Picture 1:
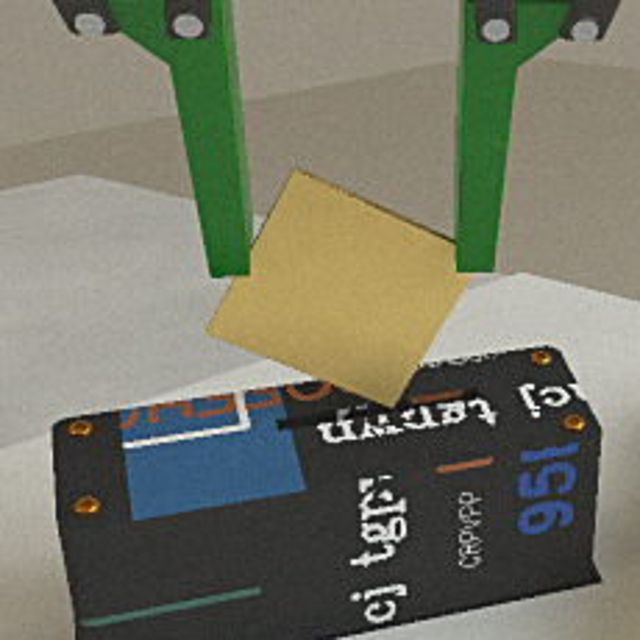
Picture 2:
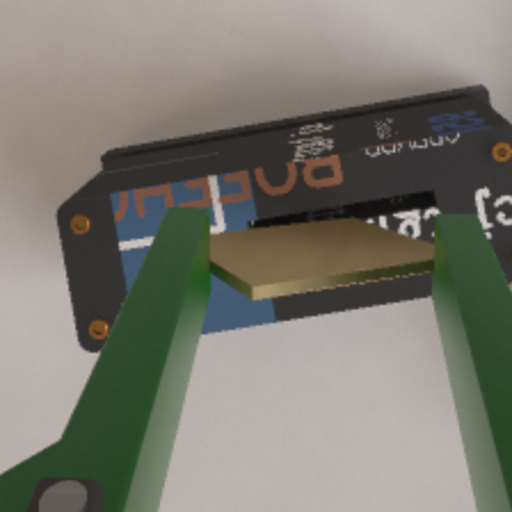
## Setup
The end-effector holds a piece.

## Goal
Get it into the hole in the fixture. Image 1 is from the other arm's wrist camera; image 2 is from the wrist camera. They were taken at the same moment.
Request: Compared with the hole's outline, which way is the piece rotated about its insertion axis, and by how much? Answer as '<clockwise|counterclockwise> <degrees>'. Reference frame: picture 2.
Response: clockwise 11.2
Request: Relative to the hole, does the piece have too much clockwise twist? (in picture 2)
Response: Yes.
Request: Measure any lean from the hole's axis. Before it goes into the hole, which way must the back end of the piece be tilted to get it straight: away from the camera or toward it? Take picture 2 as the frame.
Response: The back end must be tilted 10.3° away from the camera.
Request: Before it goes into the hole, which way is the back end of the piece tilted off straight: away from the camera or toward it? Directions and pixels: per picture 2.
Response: The back end is tilted 10.3° toward the camera.
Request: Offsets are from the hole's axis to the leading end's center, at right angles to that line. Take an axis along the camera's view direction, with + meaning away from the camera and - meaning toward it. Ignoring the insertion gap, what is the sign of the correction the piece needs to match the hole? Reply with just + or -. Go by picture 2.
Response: -
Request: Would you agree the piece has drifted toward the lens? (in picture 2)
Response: No
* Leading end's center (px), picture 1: (301, 369)
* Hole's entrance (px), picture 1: (380, 408)
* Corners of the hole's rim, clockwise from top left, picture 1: (275, 419), (477, 387), (481, 398), (278, 431)
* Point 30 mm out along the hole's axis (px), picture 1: (376, 289)
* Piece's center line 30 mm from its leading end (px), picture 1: (369, 250)
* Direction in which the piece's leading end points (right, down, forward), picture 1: [-0.52, 0.81, 0.28]
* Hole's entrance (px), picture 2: (341, 214)
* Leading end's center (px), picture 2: (268, 232)
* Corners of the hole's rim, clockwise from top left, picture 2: (246, 221), (434, 189), (437, 206), (249, 238)
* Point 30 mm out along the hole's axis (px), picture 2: (343, 263)
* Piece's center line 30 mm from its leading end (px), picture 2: (338, 263)
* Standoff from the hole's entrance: 11.4 mm
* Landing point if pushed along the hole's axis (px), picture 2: (272, 215)
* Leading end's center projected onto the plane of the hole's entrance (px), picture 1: (304, 414)
